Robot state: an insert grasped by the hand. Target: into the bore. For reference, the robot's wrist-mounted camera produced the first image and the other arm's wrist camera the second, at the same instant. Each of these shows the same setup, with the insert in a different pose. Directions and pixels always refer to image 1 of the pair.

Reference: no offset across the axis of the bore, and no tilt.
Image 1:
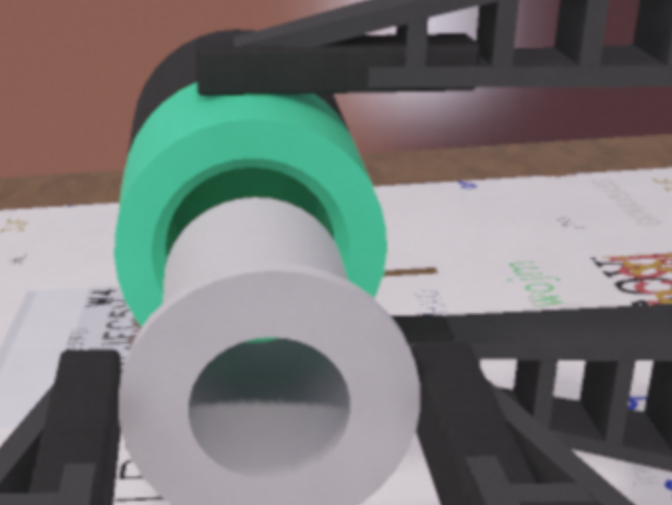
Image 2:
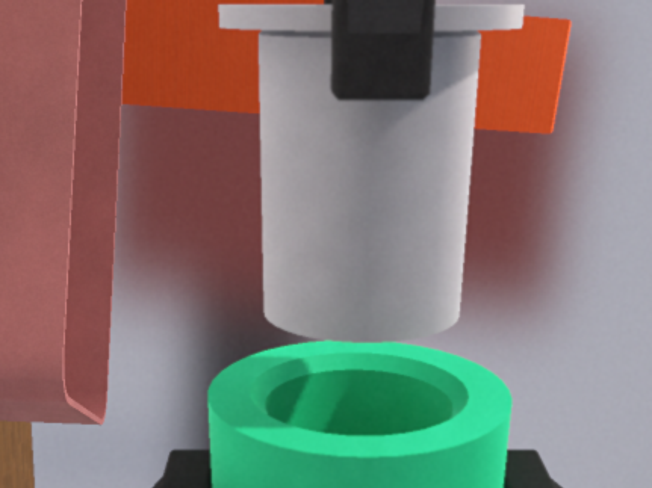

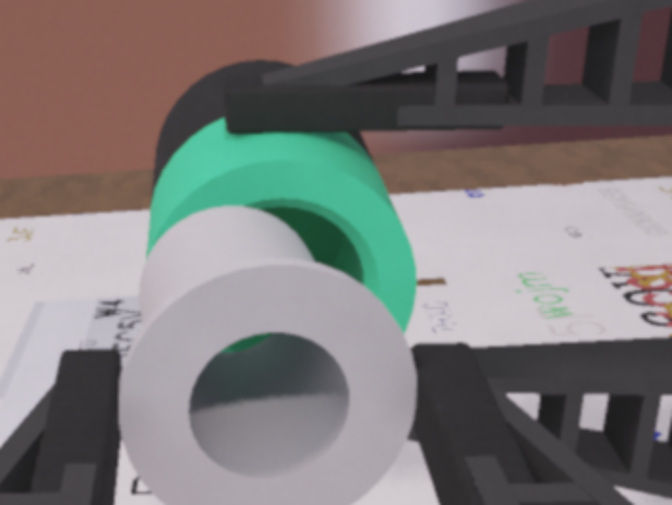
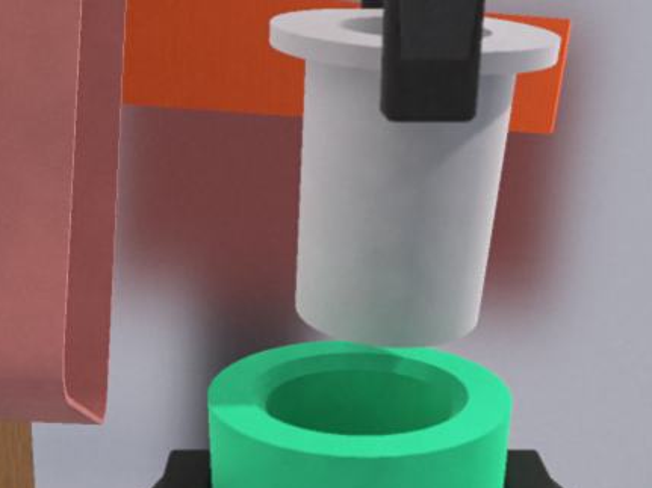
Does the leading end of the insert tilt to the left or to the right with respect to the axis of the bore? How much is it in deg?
left, 6 degrees
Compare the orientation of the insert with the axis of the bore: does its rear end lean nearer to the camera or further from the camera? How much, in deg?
nearer, 2 degrees

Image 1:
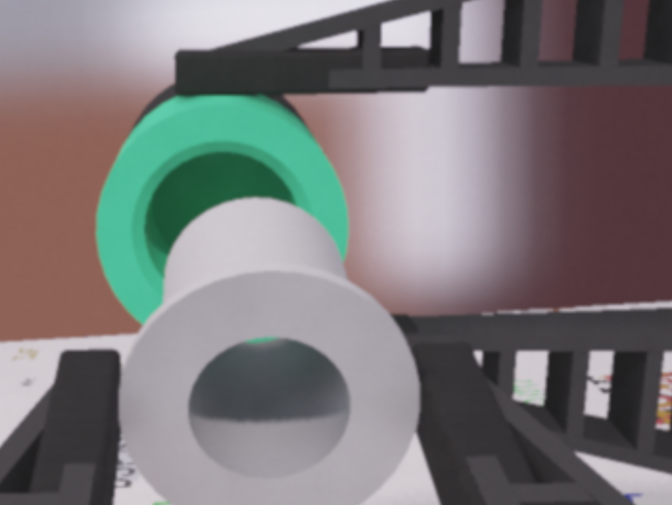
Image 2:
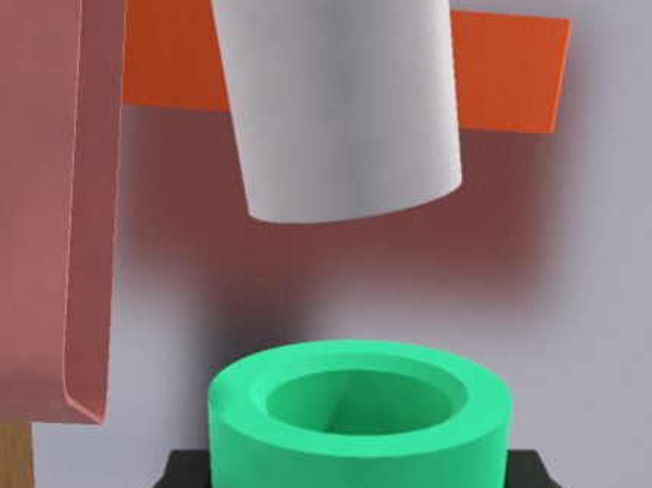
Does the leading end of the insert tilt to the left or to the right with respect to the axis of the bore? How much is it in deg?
left, 1 degree
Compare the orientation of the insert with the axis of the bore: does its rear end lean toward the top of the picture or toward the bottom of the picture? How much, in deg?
down, 9 degrees
